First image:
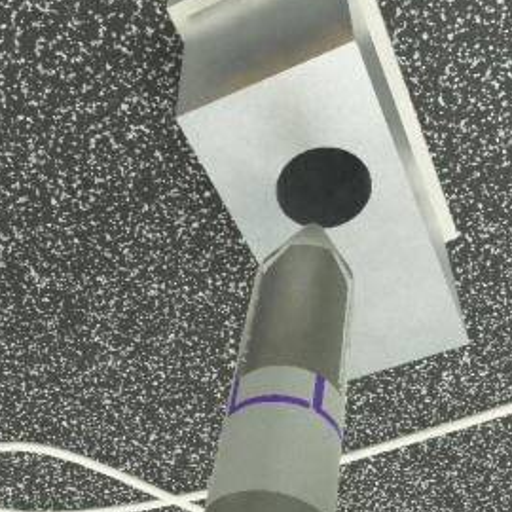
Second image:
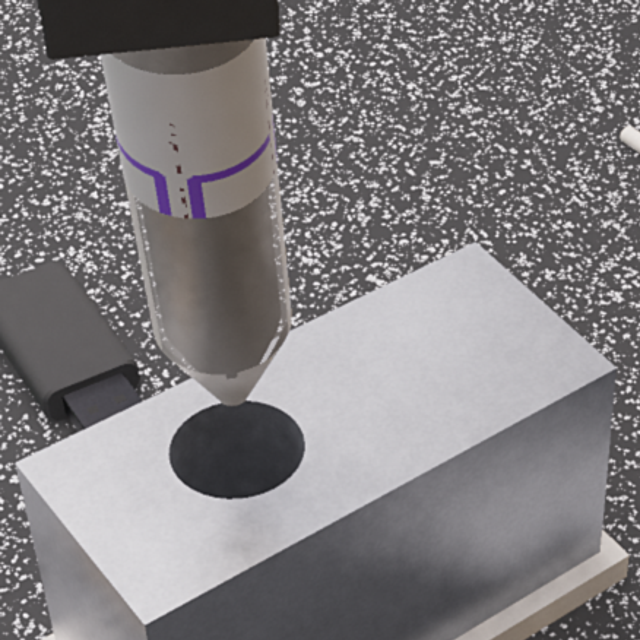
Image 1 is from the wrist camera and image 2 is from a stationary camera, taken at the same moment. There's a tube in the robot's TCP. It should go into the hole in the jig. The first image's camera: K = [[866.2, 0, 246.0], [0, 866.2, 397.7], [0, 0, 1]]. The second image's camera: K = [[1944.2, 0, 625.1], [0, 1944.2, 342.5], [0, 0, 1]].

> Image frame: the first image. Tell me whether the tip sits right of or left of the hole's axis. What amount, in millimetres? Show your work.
Tip at (313, 233), hole at (323, 189)
Gap along the axis ≈ 14.9 mm
Pushed straight in, it lands at (309, 189)
Its miss has a component of 14.0 px left
Scale that way ≈ 4.79 px/mm
Offset = 14.0 / 4.79 = 2.9 mm
Answer: left, 2.9 mm

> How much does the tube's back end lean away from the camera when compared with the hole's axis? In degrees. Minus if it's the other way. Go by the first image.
-3

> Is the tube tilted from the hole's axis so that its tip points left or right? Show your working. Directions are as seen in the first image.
Tip at (313, 233)
50 mm back along its center line: (284, 415)
If it were straight, that would be at (328, 423)
The difference has a component of 42.2 px left
At about 6.3 px/mm, that's 42.2 / 6.3 = 6.7 mm
Its back end leans asin(6.7 / 50) = 8° that way, so its tip points right
Answer: right
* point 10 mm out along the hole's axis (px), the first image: (326, 217)
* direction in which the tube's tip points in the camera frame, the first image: [0.14, -0.71, 0.69]
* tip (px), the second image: (232, 392)
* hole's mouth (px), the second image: (237, 448)
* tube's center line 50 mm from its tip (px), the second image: (198, 152)
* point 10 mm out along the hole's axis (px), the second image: (232, 402)
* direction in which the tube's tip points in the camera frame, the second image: [-0.08, 0.61, 0.79]
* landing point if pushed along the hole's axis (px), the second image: (240, 462)
